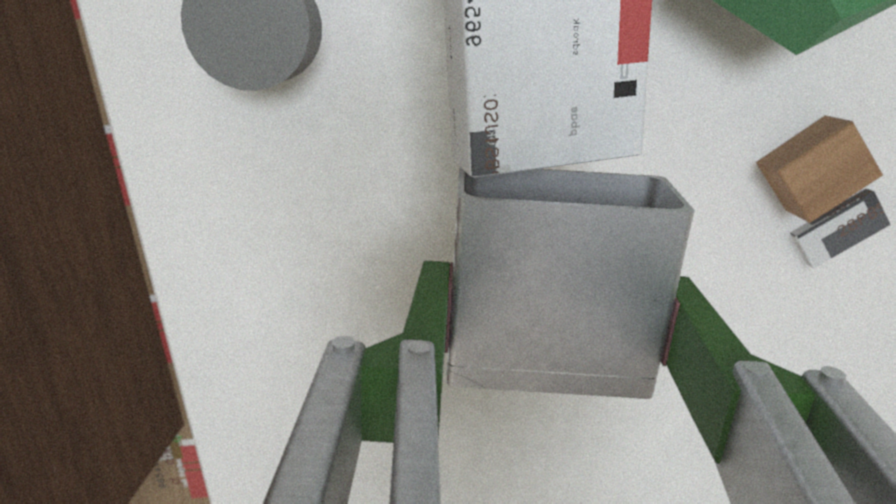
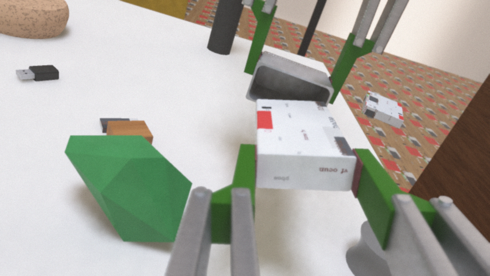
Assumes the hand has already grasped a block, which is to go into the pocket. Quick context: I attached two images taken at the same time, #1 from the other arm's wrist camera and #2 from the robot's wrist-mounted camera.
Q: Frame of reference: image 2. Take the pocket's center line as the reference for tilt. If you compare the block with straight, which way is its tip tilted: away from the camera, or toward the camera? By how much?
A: Toward the camera, 2 degrees

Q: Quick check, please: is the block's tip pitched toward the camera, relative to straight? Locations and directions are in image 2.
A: Yes

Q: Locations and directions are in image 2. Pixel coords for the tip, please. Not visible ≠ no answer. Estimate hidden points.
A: (289, 113)

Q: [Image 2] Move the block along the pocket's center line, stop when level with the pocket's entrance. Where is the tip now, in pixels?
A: (289, 111)

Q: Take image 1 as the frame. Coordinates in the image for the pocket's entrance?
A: (568, 186)

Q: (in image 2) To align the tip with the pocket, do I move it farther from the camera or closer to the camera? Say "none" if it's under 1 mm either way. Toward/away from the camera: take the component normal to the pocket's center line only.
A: Closer

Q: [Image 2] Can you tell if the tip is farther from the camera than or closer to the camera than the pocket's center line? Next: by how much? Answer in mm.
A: 12.9 mm farther

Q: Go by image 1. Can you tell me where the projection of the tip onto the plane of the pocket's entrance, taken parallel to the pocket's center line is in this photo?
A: (543, 170)

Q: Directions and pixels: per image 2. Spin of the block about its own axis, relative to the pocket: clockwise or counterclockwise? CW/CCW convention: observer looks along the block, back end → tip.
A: Counterclockwise

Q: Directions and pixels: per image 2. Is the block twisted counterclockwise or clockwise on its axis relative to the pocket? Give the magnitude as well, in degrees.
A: 17° counterclockwise

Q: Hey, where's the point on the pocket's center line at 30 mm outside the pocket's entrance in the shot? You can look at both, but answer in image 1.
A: (585, 62)

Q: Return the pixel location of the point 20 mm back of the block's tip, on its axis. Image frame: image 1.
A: (545, 79)

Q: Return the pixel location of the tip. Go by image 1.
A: (545, 157)

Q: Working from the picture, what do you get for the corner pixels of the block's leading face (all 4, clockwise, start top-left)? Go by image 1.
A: (452, 158), (608, 139), (642, 155), (472, 177)

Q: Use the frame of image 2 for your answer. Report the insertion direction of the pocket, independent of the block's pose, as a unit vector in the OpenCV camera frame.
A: [0.13, -0.37, 0.92]

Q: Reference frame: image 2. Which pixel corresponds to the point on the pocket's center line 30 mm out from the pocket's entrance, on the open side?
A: (288, 106)

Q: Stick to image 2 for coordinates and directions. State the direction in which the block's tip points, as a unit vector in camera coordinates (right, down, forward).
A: [0.02, -0.40, 0.91]

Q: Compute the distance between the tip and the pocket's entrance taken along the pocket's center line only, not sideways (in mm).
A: 3.8

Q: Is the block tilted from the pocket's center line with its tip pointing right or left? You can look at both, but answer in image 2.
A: Left

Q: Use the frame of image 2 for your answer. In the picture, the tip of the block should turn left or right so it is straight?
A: right

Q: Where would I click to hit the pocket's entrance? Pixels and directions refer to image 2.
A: (288, 93)
